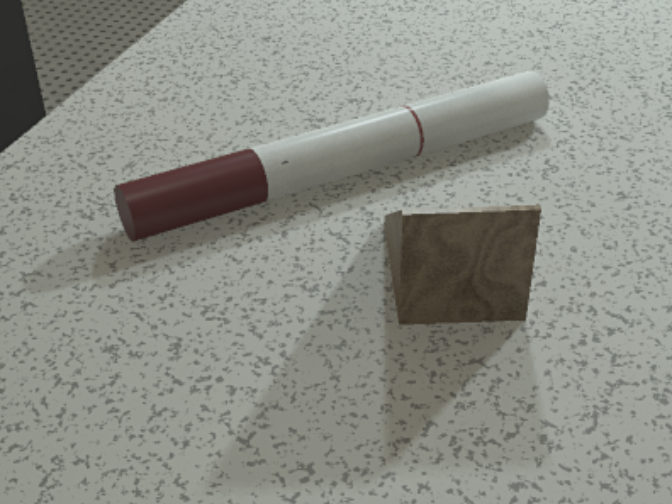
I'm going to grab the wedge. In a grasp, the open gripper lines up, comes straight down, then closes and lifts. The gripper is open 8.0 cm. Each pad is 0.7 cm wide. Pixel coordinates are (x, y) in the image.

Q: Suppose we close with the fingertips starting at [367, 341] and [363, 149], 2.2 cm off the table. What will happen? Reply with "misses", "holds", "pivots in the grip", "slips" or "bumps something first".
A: misses
